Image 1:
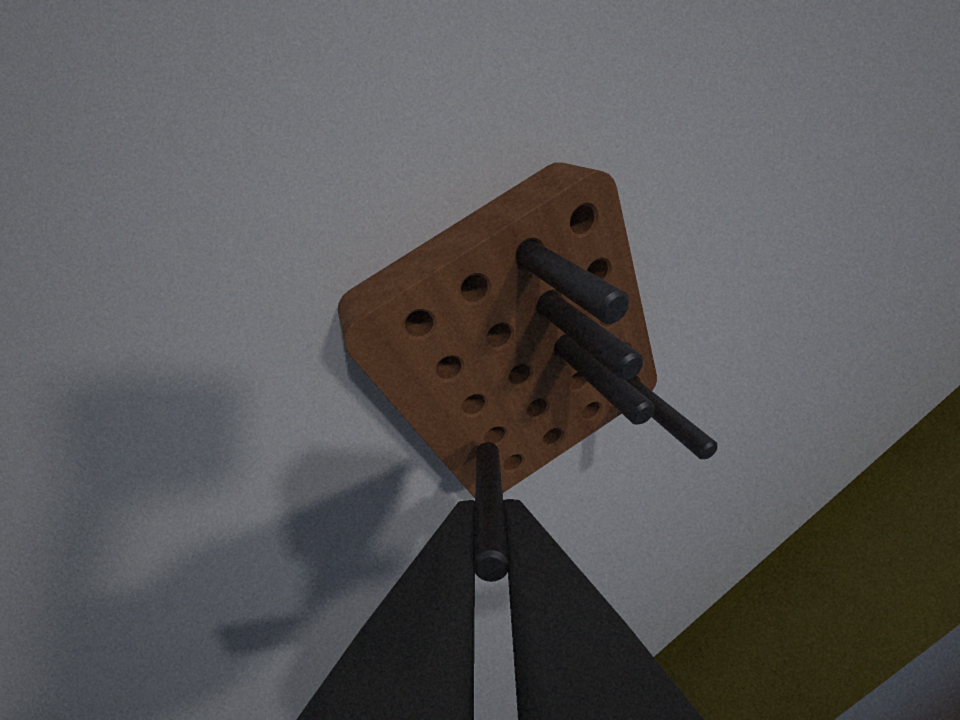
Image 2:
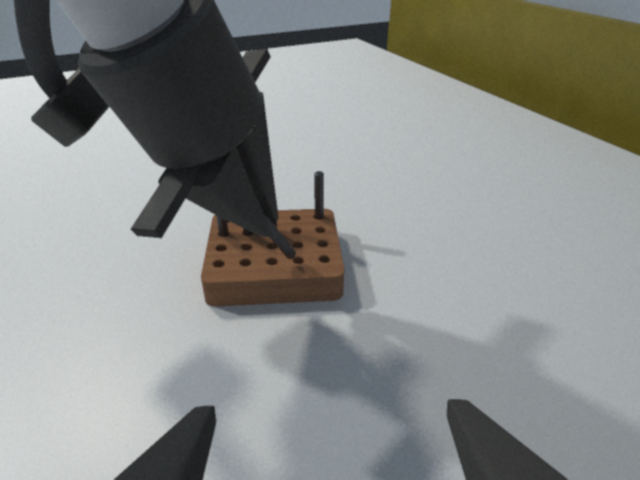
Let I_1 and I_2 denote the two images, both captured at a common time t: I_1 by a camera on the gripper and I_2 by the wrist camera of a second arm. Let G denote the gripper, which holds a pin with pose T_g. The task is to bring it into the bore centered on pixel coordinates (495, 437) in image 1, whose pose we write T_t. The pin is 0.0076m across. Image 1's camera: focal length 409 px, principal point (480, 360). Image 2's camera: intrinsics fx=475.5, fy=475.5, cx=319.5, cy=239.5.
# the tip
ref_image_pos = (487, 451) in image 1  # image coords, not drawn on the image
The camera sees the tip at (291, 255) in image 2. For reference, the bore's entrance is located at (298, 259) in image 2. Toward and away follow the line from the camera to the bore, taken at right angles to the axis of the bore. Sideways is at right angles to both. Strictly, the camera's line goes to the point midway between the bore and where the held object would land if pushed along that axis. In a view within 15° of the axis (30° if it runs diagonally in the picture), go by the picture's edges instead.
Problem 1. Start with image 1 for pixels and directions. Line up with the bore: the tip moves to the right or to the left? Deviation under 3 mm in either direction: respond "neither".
right
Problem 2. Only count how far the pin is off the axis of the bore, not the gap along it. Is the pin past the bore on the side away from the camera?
No
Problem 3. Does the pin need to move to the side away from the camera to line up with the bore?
Yes
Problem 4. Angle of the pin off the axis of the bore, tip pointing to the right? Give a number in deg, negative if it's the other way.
+11
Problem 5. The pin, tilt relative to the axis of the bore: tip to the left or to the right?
right
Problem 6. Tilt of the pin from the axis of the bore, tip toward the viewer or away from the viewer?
away
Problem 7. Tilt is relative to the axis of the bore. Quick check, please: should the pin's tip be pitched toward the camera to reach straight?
Yes
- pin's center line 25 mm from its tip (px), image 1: (488, 490)
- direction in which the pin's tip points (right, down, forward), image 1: [0.01, -0.22, 0.98]
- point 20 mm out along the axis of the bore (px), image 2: (298, 236)
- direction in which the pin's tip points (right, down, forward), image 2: [0.43, 0.60, 0.67]
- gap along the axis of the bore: 7.6 mm
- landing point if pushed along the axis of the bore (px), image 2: (292, 264)
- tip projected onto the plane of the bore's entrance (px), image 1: (479, 436)
